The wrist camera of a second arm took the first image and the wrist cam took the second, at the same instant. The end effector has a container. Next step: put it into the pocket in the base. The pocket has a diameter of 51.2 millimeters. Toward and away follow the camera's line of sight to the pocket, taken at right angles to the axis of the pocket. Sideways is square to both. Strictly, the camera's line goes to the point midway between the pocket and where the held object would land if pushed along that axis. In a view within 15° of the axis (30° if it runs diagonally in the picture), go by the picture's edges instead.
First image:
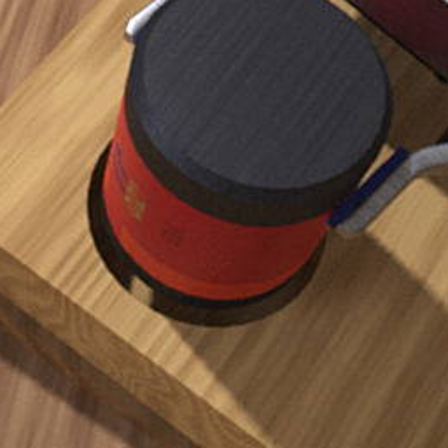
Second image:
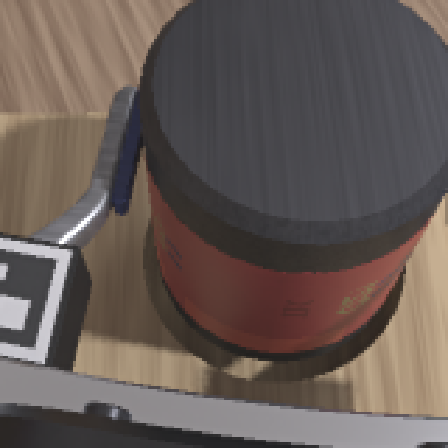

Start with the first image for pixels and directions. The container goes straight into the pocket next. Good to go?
Yes. It's lined up and straight, so slide it straight in.
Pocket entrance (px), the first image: [207, 209]
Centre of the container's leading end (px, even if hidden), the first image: [206, 209]
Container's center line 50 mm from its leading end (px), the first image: [258, 90]
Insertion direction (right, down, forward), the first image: [-0.08, 0.51, 0.85]
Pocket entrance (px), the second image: [275, 254]
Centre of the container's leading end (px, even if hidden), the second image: [276, 252]
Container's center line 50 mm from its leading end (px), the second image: [306, 101]
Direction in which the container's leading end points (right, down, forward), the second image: [-0.01, 0.60, 0.80]
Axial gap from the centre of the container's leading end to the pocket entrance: 0.2 mm
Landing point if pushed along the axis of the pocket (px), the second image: [275, 253]
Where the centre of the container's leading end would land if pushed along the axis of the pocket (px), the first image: [206, 209]
